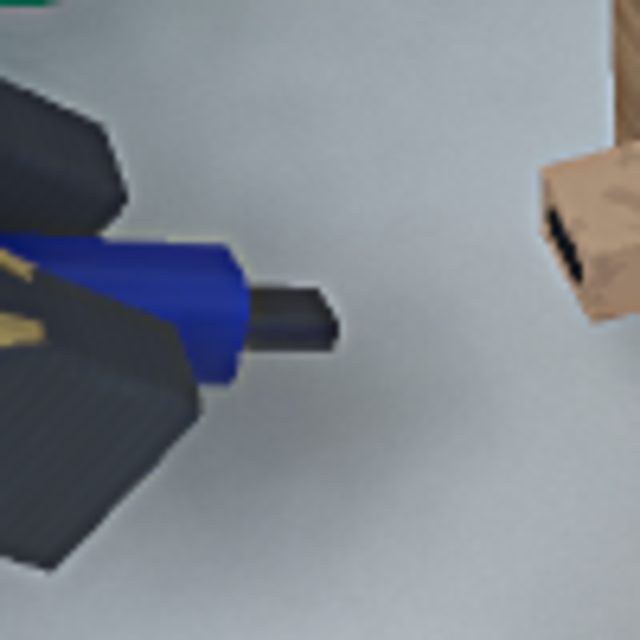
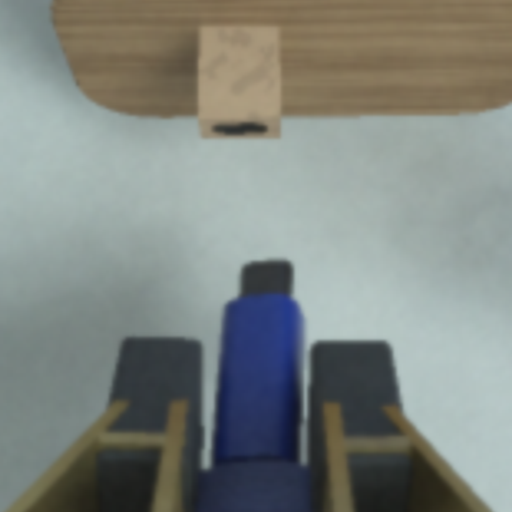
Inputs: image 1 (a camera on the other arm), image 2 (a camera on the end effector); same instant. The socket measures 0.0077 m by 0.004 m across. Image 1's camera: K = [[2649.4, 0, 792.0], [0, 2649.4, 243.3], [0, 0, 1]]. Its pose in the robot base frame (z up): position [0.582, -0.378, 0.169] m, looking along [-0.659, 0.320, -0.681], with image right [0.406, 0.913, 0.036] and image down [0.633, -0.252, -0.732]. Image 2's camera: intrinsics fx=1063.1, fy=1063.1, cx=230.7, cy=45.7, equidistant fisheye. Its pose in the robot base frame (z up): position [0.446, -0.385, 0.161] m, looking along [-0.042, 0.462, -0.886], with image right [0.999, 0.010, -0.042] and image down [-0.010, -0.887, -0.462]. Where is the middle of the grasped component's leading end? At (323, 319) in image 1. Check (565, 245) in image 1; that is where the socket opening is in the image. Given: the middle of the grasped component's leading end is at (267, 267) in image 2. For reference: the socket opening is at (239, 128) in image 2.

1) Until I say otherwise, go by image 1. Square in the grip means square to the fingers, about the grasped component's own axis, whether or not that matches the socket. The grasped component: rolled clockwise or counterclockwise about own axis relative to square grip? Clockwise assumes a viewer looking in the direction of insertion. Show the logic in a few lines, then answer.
Across its leading end, its midline runs from (319, 338) to (327, 301)
Square in the fingers, that would run from (317, 335) to (329, 304)
So it's rolled about 15° counterclockwise
=> Counterclockwise

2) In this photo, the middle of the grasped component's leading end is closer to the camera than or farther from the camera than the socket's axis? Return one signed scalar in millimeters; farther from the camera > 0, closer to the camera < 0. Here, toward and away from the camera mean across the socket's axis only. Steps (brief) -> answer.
Image 1: leading end at (323, 319), socket at (565, 245)
Image 2: leading end at (267, 267), socket at (239, 128)
Let g be the gap along the axis, d the offset away from image 1's camera, and s the offset downward in image 1
s ≈ 0.7 mm
In image 1 it looks 18.4 mm out along the axis: 0.97 g + 0.24 d = 18.4
In image 2 it looks 3.6 mm across the axis (right is positive): -0.68 d + 0.73 s = 3.6
Solving: g = 20.1 mm, d = -4.5 mm
=> -4.5

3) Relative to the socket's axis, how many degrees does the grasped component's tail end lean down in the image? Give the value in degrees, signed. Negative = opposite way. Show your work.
Leading end at (323, 319)
10 mm back along its center line: (190, 315)
If it were straight, that would be at (188, 356)
The difference has a component of 39.3 px up in the image
At about 14.01 px/mm, that's 39.3 / 14.01 = 2.8 mm
Its tail end leans asin(2.8 / 10) = 16° that way, so its leading end points down in the image
=> -16

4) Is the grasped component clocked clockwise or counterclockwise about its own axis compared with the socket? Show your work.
Across its leading end, its midline runs from (319, 338) to (327, 301)
Matched to the socket, that would run from (317, 335) to (329, 303)
So it's rolled about 14° counterclockwise
=> Counterclockwise

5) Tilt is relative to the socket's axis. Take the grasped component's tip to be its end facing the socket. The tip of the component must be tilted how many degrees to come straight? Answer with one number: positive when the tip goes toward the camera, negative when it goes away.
+13°

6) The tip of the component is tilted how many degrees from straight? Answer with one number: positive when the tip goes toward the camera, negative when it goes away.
-13°
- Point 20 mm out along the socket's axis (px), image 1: (312, 313)
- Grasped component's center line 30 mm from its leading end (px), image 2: (254, 484)
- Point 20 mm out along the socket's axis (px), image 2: (238, 272)
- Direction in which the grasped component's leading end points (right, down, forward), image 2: [0.07, -0.66, 0.74]
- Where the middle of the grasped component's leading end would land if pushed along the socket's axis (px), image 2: (266, 120)
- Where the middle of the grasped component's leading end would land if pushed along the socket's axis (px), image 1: (581, 250)

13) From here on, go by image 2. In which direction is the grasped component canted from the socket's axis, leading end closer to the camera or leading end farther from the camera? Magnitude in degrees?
Farther, 21°

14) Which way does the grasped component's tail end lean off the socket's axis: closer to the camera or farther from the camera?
Closer
